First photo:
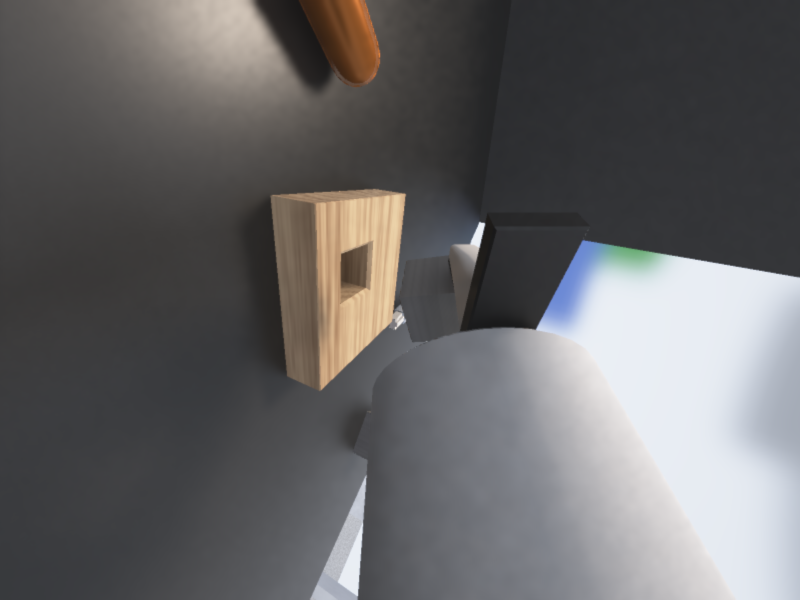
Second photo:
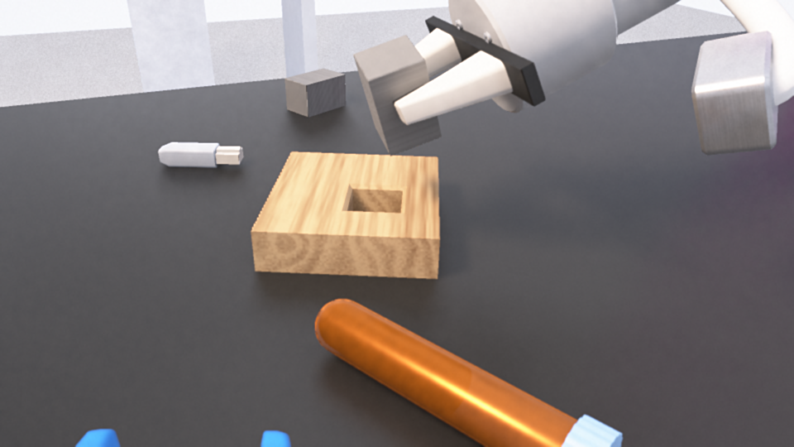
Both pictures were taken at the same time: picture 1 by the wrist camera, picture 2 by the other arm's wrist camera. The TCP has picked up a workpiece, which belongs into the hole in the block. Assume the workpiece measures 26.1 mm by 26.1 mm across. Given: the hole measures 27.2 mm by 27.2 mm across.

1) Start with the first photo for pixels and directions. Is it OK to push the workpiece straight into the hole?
Not yet. Swing the workpiece's rear end 20° down in the image and 5° toward the camera, pivoting on its tip. Twist it 19° clockwise, as seen from its rear end. Move the workpiece 5.9 mm up in the image and 14.5 mm away from the camera. Then push it straight in.
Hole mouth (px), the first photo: (357, 273)
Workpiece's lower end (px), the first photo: (408, 300)
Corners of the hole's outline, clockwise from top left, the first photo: (343, 255), (371, 244), (368, 288), (342, 305)
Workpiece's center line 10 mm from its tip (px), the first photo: (431, 299)
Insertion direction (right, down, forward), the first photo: [-0.91, -0.27, 0.33]
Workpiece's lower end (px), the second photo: (407, 132)
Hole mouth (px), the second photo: (375, 197)
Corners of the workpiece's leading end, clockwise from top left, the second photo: (376, 128), (423, 110), (440, 137), (391, 156)
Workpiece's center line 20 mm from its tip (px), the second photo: (398, 98)
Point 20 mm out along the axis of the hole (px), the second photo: (375, 162)
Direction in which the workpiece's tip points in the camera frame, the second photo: [0.22, 0.69, 0.69]
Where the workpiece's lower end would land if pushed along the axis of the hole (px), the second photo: (405, 199)
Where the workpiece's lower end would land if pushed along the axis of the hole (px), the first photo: (340, 281)
